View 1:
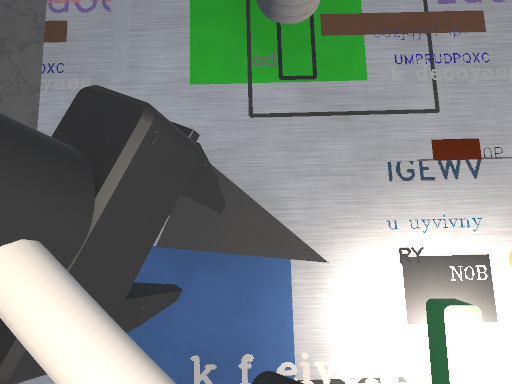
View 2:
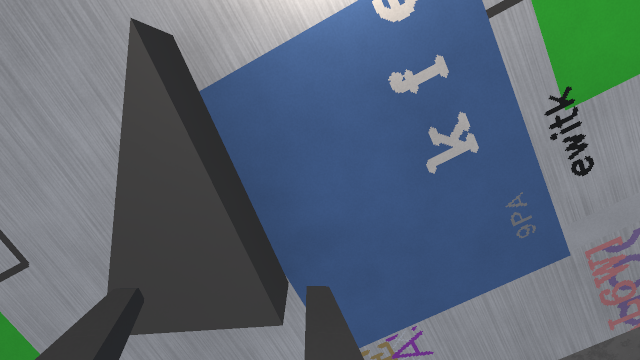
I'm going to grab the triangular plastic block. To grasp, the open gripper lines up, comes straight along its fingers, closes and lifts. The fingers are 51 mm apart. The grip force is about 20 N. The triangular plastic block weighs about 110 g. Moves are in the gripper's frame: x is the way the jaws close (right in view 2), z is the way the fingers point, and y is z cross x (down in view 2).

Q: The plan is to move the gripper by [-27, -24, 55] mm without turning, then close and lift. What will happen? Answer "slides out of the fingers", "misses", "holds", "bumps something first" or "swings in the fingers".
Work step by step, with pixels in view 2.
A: Open fingertips: [115, 139] and [240, 139]
Their height above the table: 8 mm
Way in: clear.
The fingers overlap it by 25 mm from their tips.
Width at the pads: 33 mm
Once gripped, the pads press on it about 20° from head-on.
Weight: about 110 g
Center of mass: [191, 228]
The pads can hold that.
Answer: holds

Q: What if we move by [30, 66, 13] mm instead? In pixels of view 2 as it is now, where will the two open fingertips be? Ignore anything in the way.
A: [265, 354] and [374, 352]

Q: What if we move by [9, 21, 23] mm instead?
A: [204, 275] and [329, 274]

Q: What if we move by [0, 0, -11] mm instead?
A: [124, 326] and [306, 324]
